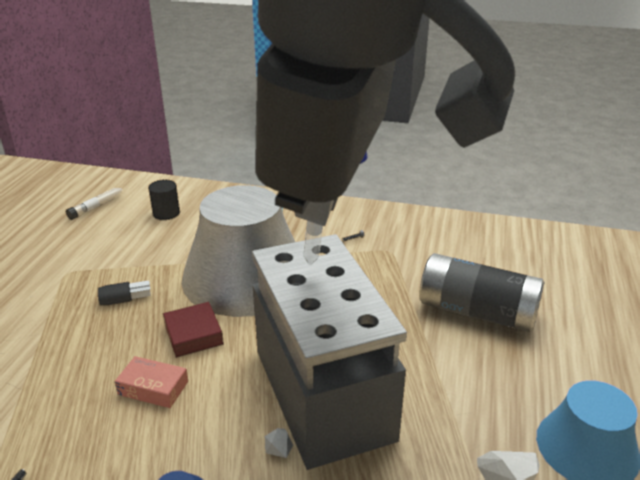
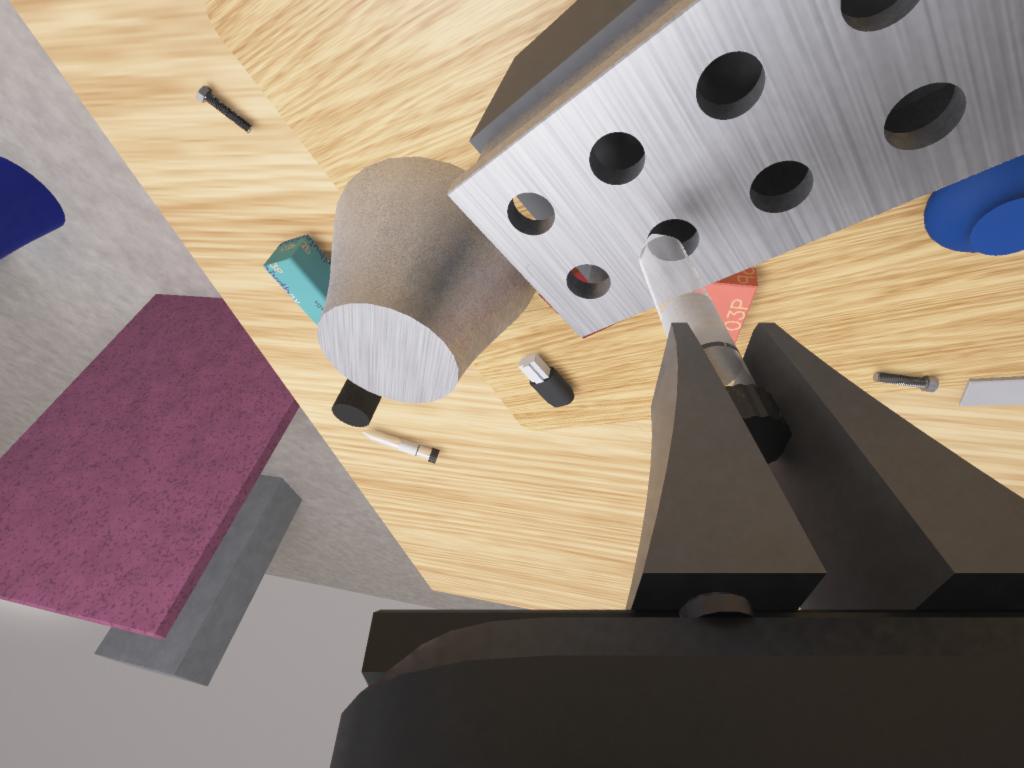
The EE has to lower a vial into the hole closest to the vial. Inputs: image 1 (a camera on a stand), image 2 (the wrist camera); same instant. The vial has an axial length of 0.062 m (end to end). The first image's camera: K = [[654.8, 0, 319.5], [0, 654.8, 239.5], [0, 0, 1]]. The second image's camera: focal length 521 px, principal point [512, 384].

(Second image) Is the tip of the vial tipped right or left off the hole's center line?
left
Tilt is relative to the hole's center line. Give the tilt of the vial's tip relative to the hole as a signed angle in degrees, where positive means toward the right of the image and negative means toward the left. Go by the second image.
-14°
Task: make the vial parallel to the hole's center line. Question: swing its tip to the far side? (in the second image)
no
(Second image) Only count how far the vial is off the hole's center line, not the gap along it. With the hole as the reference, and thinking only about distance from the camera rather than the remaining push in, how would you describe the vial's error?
Closer to the camera than the target
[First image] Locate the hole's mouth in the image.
[296, 279]
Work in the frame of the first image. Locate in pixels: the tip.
[310, 264]
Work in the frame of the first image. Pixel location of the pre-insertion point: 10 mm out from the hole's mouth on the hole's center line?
[296, 266]
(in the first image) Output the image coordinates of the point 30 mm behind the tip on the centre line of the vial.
[314, 230]
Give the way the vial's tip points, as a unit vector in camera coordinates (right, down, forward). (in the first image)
[-0.09, 0.66, 0.74]
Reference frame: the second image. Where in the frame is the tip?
[653, 238]
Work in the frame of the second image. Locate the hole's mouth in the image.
[672, 240]
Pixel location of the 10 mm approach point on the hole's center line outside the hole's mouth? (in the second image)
[671, 266]
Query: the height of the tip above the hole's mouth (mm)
9.6 mm
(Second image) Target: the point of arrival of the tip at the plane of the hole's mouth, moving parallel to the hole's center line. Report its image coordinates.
[655, 214]
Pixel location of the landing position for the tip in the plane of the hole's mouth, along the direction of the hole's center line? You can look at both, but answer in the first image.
[310, 277]
